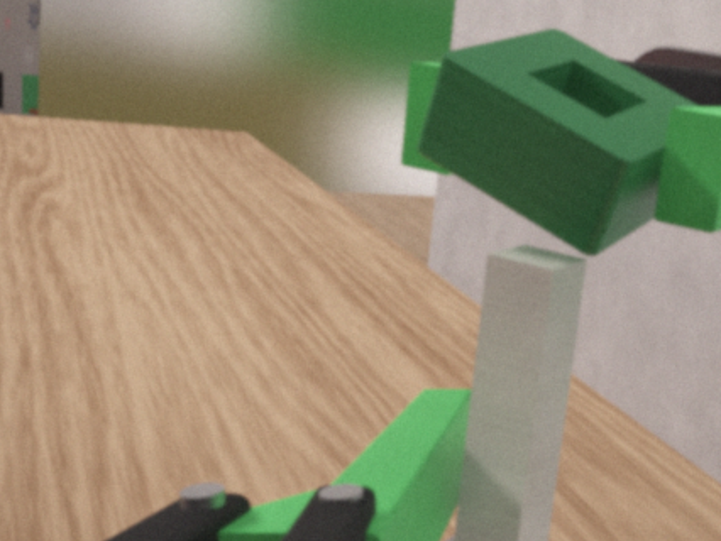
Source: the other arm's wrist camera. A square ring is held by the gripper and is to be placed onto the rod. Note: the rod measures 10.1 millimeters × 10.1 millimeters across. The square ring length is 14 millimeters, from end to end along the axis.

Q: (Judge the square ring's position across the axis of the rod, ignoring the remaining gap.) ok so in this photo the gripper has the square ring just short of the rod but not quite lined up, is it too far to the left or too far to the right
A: too far to the right

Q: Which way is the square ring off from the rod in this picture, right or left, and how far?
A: Right, 1.0 mm

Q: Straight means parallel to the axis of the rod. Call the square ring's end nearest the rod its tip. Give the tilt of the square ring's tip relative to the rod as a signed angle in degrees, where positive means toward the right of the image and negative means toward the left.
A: -11.3°

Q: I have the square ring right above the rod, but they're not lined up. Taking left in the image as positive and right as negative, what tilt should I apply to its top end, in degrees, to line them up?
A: 11.3°

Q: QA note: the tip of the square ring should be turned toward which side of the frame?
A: Right

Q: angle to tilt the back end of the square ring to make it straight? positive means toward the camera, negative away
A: -18.1°

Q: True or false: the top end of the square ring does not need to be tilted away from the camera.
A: False
